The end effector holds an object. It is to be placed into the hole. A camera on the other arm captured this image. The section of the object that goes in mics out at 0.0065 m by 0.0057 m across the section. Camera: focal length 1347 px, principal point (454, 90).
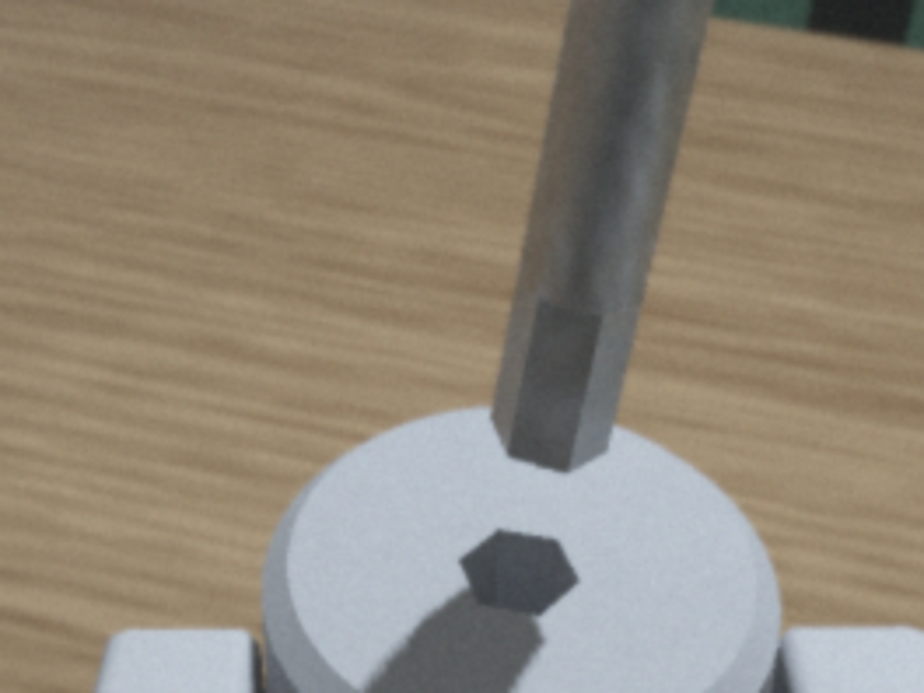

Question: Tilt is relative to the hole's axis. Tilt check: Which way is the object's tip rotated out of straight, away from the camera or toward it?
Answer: The tip is rotated 2° toward the camera.
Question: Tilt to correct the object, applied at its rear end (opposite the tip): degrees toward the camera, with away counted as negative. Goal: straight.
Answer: 2°
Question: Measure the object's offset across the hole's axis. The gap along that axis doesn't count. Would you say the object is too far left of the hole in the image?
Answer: No
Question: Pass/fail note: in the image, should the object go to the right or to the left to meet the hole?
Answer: To the left
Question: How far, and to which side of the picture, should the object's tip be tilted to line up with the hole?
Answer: 7° to the right
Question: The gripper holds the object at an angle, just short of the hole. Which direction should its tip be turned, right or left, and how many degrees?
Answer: Right, 7 degrees
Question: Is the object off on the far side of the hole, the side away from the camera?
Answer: No
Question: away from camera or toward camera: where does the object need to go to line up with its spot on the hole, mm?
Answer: away from camera, 1 mm
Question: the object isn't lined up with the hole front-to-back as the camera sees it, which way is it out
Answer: forward, toward the camera
